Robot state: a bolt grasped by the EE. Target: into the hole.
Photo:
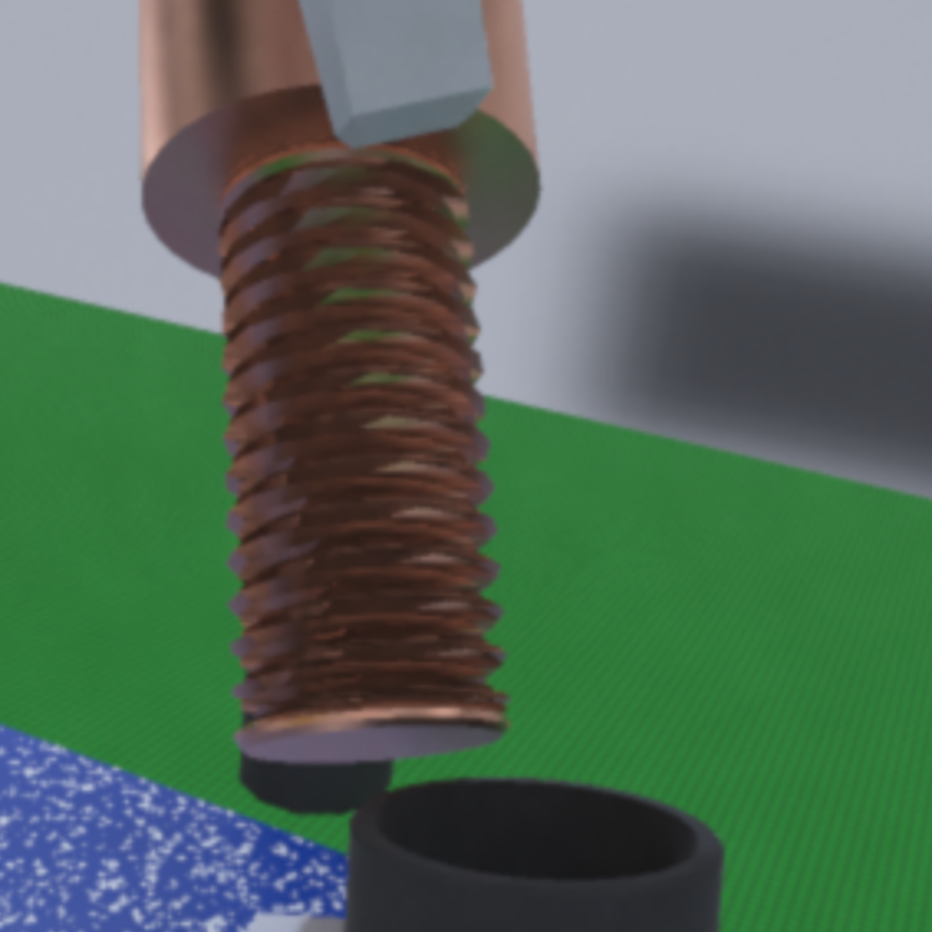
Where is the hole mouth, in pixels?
[535, 824]
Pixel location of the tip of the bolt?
[374, 745]
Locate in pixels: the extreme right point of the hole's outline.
[696, 833]
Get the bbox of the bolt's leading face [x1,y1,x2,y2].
[245, 725, 501, 762]
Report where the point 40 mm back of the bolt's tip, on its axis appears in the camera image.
[345, 233]
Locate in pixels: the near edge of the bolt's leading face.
[360, 728]
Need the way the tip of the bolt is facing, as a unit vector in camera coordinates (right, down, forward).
[0.07, 0.97, -0.23]
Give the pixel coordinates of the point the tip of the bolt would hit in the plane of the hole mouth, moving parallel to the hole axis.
[372, 794]
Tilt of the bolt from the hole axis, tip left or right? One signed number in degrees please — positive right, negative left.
7
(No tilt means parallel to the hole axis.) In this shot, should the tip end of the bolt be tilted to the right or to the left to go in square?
It should be tilted to the left.
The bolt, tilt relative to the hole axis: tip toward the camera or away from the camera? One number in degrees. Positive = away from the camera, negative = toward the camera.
-21
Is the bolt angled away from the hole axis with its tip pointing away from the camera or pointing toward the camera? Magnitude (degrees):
toward, 21 deg
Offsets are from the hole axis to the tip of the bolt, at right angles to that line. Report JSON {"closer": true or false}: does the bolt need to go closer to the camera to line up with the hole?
{"closer": true}
